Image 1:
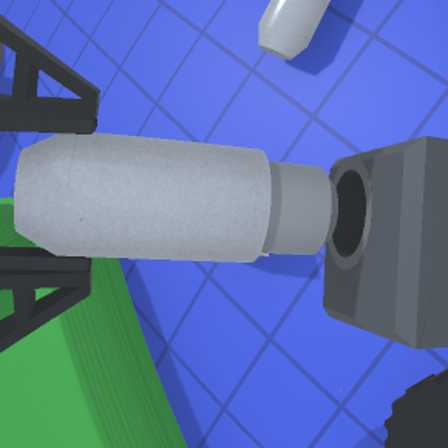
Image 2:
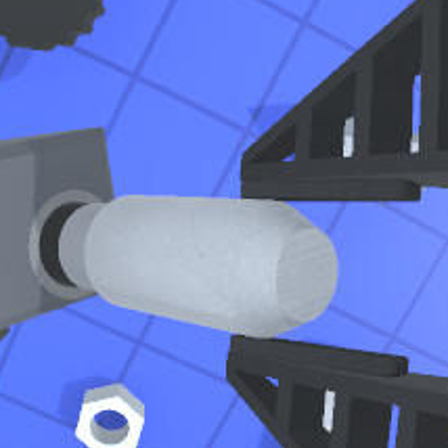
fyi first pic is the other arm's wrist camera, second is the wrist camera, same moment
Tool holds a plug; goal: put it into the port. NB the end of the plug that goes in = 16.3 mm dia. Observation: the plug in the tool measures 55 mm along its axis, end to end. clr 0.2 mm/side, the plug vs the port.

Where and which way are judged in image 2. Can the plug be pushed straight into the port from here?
No. Swing the plug's tail end 3° to the far side, pivoting on its leading end. Then slide it straight in.
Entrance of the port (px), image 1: (347, 213)
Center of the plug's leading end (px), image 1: (325, 211)
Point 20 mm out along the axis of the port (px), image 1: (243, 206)
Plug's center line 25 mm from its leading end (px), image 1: (192, 201)
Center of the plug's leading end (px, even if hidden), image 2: (88, 245)
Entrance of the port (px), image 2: (75, 244)
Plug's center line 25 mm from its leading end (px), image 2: (171, 256)
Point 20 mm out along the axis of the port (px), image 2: (140, 249)
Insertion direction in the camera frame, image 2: [-0.70, -0.09, 0.71]
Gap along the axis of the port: 4.5 mm
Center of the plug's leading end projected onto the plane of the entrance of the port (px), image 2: (75, 244)
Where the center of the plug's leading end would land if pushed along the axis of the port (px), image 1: (347, 213)
